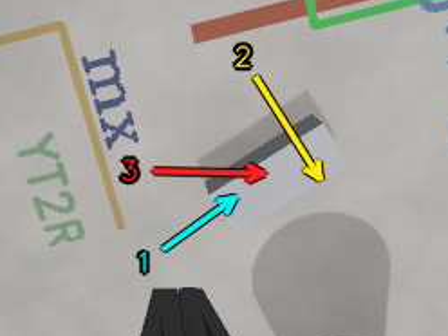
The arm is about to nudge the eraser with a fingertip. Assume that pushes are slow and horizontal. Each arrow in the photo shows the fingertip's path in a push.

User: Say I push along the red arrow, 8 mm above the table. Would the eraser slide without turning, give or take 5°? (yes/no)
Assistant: no
